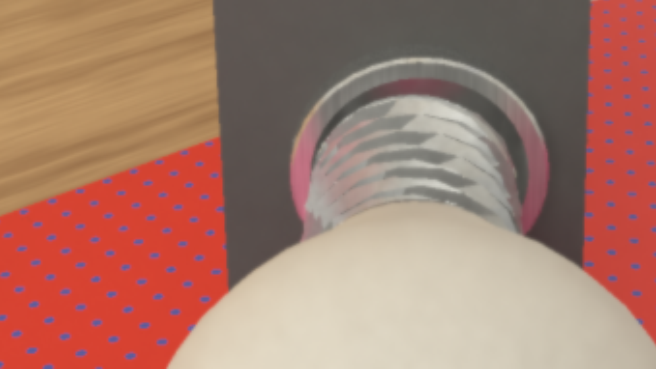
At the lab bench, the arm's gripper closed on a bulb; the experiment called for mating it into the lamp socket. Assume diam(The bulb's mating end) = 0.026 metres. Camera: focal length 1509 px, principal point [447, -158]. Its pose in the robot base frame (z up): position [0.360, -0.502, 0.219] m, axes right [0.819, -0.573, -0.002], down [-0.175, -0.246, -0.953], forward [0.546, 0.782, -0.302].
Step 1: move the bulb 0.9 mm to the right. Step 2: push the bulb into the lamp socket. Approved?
Yes. It's already straight, so go ahead.

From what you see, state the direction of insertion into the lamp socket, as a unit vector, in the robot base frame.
[0.55, 0.84, 0.00]

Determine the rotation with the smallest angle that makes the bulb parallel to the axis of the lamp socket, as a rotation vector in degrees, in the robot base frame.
[0, 0, 0]

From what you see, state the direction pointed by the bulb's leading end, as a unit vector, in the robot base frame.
[0.55, 0.84, 0.00]

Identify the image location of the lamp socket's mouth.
[419, 177]

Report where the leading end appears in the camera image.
[412, 182]

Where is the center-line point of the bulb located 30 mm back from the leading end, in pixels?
[414, 329]

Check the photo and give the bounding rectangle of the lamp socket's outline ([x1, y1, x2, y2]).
[310, 78, 528, 271]

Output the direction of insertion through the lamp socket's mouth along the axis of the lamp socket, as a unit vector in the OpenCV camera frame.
[-0.03, -0.30, 0.95]

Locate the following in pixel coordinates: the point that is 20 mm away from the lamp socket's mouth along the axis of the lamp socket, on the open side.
[422, 268]

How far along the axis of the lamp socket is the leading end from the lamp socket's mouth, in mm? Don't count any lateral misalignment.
1.4 mm

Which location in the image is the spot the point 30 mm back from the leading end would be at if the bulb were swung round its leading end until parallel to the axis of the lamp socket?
[414, 329]

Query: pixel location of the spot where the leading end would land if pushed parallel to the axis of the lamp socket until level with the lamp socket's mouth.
[412, 177]
